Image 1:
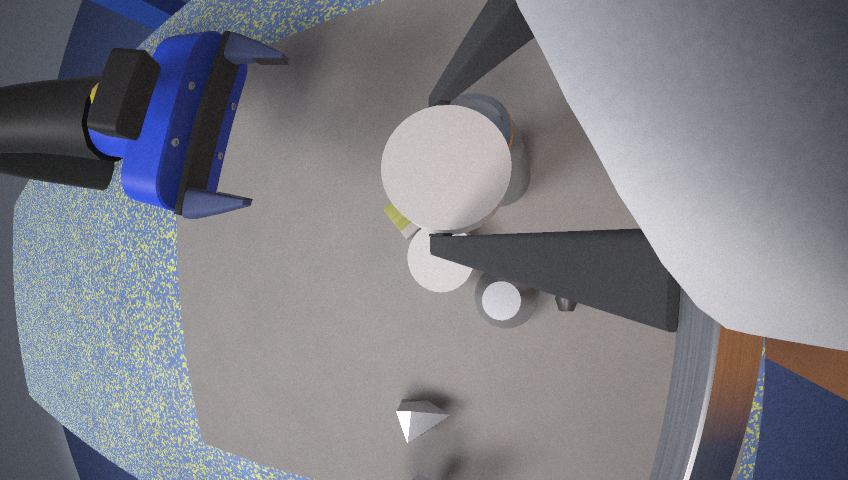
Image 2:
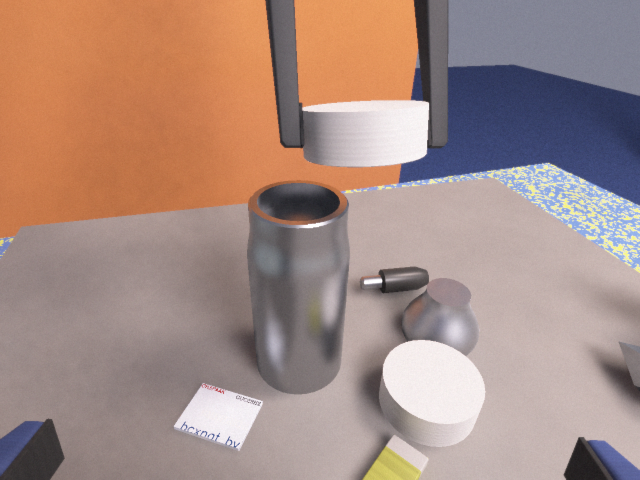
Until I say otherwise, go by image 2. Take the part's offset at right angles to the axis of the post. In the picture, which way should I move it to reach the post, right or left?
left
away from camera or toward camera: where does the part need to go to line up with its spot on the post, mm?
toward camera, 2 mm
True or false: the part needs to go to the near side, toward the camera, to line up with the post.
True
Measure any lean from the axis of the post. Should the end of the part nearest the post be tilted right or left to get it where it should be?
left
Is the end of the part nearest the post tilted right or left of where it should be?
right
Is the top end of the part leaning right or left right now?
Left
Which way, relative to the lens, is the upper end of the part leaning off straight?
Away from the lens
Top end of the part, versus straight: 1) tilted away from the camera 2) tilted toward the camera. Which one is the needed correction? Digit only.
2
